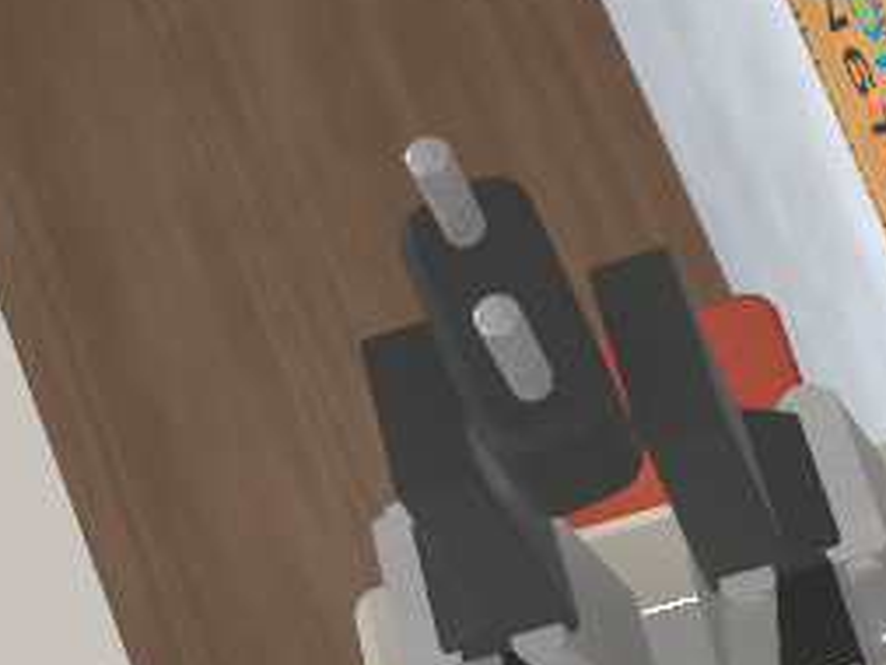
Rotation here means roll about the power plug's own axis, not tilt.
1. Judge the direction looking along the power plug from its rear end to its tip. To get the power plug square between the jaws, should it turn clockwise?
No
